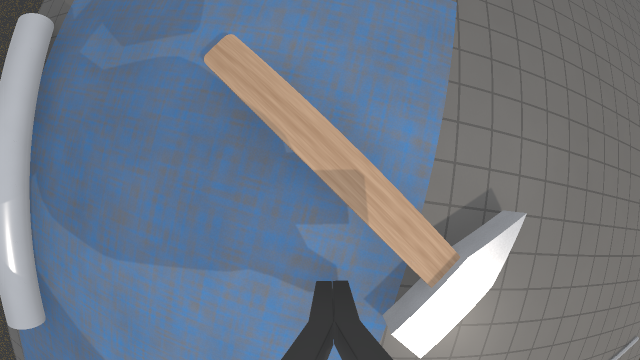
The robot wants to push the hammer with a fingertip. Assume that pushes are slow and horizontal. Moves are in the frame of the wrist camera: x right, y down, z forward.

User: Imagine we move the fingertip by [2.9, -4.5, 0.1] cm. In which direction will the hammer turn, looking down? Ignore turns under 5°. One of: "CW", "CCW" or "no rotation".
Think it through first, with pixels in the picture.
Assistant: The push goes from [332, 292] to [398, 191].
In the picture, it goes mostly up.
The center of mass is at [440, 275].
The push's line passes left of the center of mass.
Pushing up, left of the center of mass, turns it clockwise.
Answer: CW
